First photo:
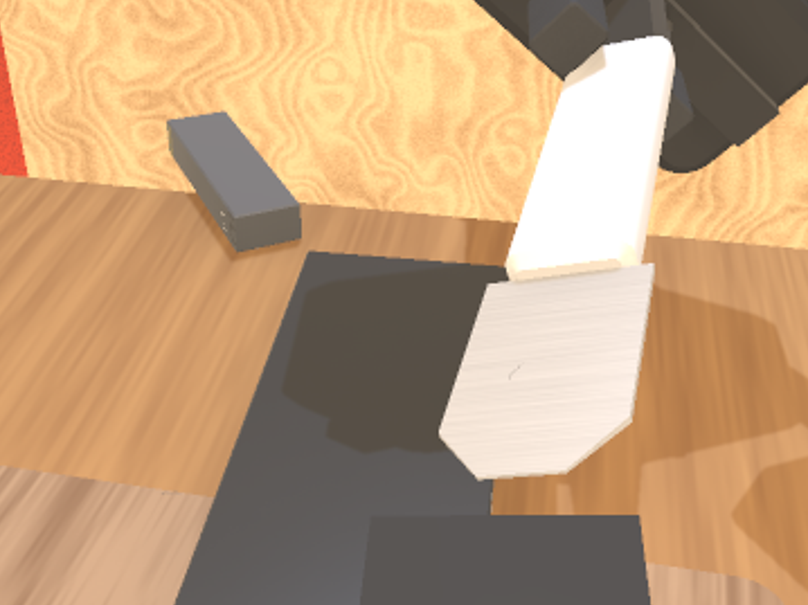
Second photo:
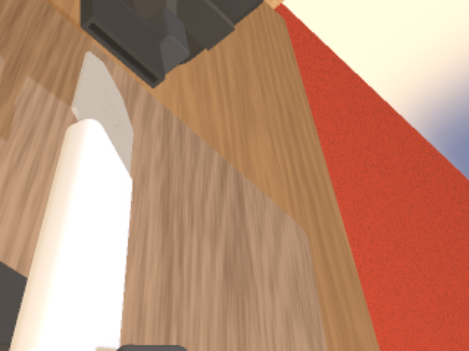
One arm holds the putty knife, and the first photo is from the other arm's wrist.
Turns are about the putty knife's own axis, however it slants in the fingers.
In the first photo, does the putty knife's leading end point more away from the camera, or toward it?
toward

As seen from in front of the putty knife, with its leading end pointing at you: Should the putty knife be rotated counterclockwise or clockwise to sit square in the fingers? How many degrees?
28° counterclockwise

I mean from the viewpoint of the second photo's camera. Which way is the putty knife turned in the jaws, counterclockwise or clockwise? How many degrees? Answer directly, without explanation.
28° counterclockwise

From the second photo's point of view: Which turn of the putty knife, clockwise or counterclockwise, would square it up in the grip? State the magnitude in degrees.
28° clockwise
